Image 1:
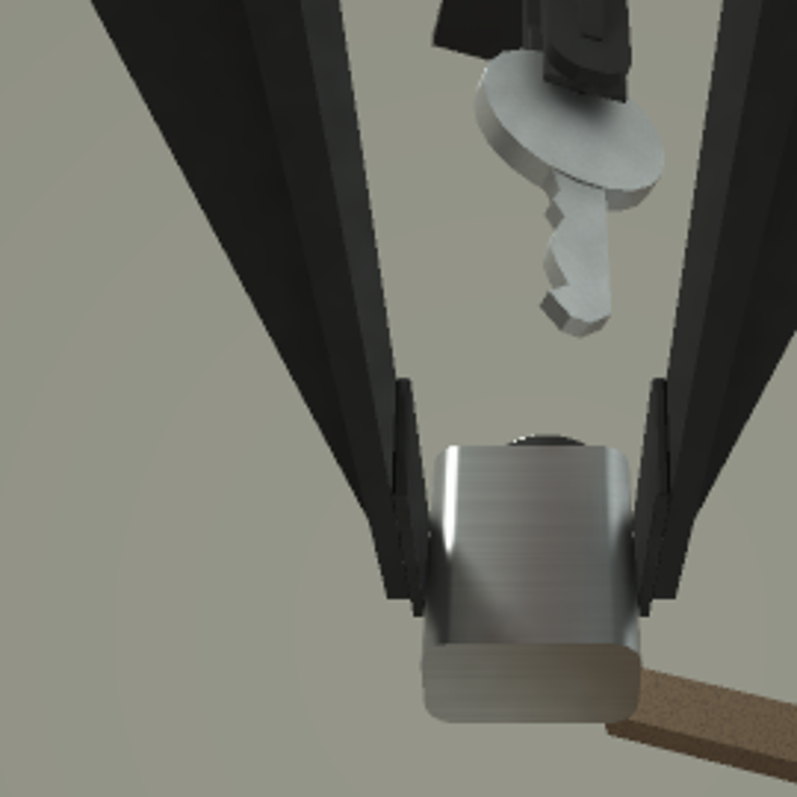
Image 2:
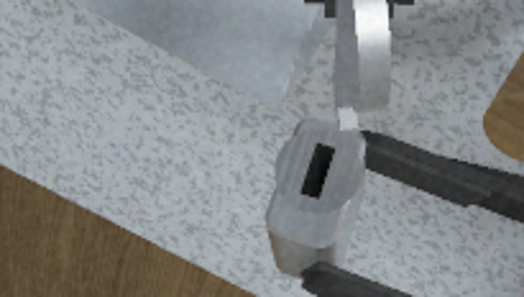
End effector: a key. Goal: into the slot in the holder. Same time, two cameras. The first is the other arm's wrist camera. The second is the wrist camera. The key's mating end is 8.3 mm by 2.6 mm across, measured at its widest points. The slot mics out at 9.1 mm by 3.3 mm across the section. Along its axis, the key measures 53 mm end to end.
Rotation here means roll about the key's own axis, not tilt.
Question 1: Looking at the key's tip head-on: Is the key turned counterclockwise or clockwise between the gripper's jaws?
clockwise
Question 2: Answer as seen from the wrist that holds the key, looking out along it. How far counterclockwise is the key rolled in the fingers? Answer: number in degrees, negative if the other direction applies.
9
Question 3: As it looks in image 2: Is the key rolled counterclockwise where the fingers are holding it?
yes
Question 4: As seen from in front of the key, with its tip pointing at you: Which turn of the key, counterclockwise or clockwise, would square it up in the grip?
counterclockwise
